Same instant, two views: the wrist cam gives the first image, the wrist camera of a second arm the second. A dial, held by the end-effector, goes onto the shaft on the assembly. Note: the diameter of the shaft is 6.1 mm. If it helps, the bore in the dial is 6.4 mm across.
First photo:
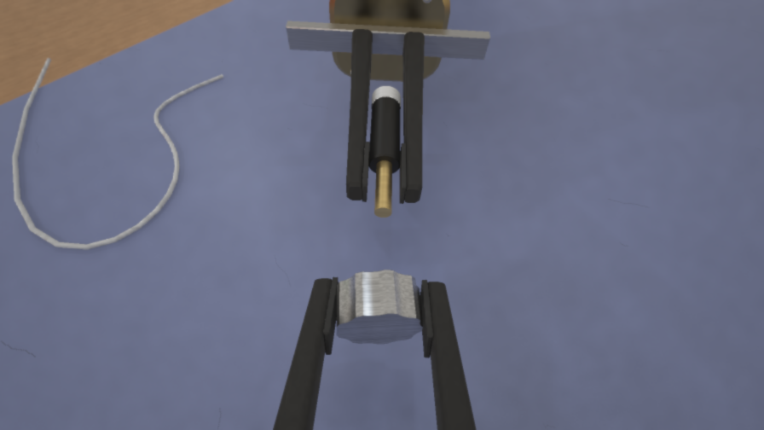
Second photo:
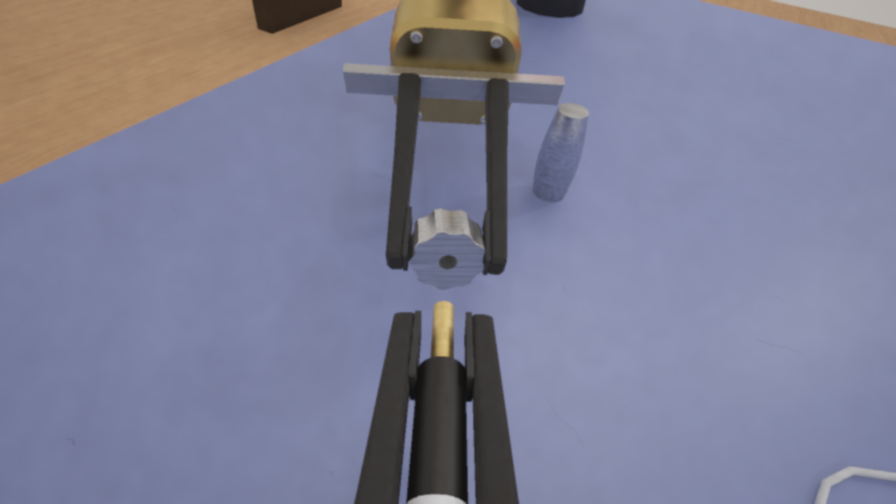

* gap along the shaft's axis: 26.6 mm
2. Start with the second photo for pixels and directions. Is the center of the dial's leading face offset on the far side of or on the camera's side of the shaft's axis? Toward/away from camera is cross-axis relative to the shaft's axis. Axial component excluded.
far side
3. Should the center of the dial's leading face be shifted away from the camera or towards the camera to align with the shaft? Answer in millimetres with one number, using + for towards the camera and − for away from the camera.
4.1
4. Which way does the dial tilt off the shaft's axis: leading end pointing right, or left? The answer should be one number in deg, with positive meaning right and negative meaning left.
5
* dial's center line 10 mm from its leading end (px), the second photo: (446, 244)
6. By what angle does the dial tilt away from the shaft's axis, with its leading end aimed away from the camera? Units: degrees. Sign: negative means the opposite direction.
1
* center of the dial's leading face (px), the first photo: (377, 288)
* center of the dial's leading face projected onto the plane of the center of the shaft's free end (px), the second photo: (446, 318)
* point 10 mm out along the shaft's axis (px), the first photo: (382, 237)
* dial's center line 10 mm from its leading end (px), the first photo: (379, 319)
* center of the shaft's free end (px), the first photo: (383, 212)
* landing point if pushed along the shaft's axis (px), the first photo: (379, 219)
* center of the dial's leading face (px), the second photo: (448, 262)
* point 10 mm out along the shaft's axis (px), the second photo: (444, 285)
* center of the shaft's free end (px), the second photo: (443, 308)
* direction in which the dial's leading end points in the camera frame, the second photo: [0.06, 0.62, -0.78]
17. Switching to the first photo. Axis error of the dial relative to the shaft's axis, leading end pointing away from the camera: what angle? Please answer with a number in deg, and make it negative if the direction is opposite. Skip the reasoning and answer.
1
